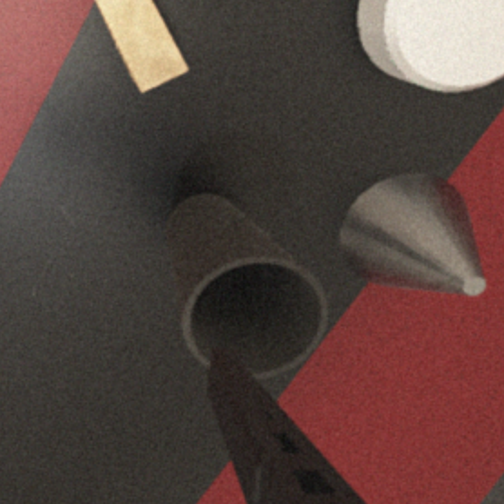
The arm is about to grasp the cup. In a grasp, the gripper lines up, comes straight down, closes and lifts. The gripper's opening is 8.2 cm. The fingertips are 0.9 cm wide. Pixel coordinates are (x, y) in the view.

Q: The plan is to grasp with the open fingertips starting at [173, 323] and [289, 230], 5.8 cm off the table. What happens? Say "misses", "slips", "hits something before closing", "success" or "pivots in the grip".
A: success
